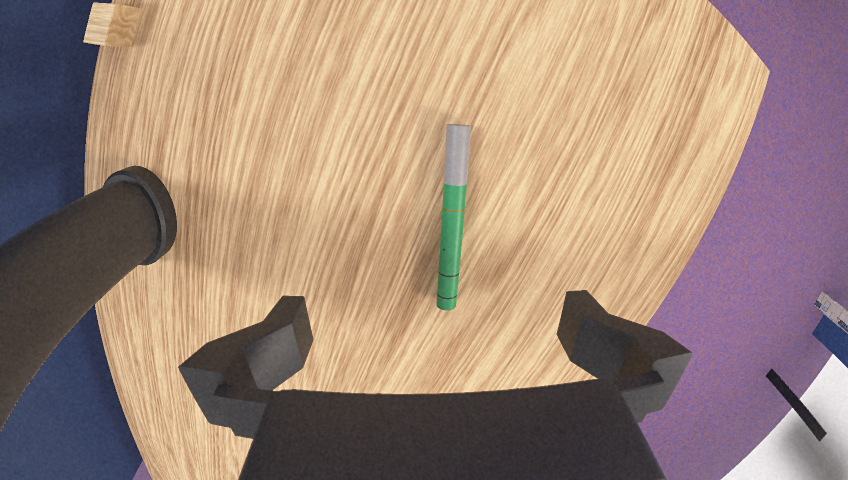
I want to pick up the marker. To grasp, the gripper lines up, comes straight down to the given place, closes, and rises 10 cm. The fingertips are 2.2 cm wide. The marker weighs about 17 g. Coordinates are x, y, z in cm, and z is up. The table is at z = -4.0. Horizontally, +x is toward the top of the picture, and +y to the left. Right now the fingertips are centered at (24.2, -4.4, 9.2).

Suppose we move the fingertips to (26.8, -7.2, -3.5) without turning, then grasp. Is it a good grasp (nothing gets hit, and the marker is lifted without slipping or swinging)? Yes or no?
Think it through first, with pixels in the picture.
Open fingertips: (393, 179) and (537, 179)
Their height above the table: 0.5 cm
Way in: clear.
The fingers overlap it by 1.1 cm from their tips.
Width at the pads: 1.8 cm
Once gripped, the pads press on it head-on.
Weight: about 17 g
Center of mass: (452, 222), 3.1 cm horizontally from the middle of where it's gripped
The pads can hold that.
Answer: Yes

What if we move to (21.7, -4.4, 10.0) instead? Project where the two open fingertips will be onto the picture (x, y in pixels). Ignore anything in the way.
(315, 377) and (554, 371)

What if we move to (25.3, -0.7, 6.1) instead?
(251, 260) and (464, 258)
